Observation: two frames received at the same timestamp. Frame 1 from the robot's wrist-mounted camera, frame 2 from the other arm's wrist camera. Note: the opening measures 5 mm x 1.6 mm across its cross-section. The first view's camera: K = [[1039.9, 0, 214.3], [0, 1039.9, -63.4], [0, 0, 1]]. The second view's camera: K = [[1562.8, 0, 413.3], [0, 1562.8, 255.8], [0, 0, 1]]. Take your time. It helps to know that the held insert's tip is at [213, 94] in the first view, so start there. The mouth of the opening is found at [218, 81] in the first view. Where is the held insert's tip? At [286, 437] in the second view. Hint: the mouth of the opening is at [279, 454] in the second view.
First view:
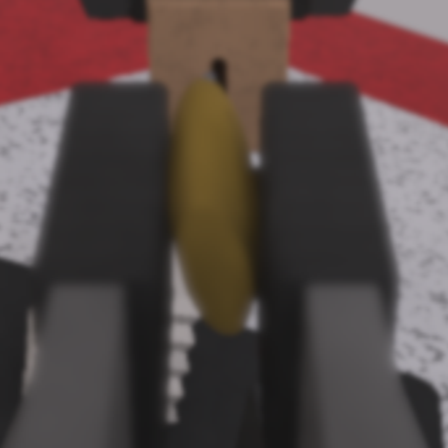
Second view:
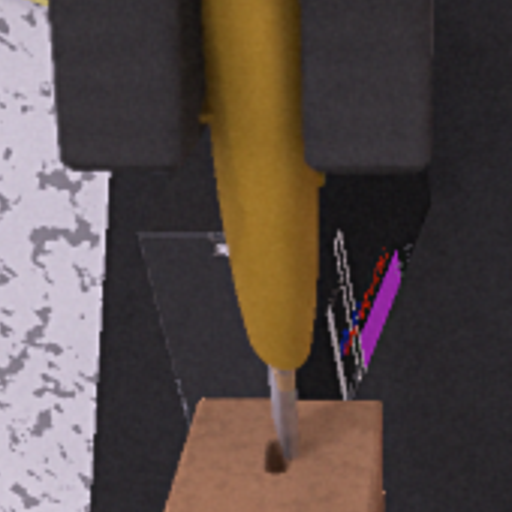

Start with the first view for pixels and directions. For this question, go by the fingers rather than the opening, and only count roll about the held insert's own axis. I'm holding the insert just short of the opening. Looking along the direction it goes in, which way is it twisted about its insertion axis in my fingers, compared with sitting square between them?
Counterclockwise
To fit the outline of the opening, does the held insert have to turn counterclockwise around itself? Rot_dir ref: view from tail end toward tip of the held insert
No
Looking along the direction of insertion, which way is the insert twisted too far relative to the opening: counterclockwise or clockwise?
counterclockwise
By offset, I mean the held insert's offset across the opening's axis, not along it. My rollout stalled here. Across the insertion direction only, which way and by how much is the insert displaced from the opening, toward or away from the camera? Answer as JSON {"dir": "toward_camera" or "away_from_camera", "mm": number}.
{"dir": "away_from_camera", "mm": 1.0}
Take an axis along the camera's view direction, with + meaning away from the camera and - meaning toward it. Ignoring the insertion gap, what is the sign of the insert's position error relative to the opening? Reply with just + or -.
+
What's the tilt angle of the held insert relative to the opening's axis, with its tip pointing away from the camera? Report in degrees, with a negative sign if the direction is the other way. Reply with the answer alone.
16
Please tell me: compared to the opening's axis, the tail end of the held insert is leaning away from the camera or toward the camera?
Toward
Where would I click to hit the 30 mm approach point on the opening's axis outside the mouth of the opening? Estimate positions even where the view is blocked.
[220, 294]
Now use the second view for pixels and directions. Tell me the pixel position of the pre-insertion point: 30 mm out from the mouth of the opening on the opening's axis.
[262, 24]
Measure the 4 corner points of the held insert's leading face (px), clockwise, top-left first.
[272, 417], [288, 413], [302, 458], [285, 462]
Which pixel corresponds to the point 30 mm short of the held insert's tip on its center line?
[256, 62]
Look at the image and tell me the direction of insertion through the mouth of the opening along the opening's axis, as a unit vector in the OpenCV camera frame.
[0.00, 0.93, 0.38]
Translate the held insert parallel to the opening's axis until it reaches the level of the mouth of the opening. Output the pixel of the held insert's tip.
[287, 447]
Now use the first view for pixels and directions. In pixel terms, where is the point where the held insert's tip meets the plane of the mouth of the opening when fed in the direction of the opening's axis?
[213, 90]
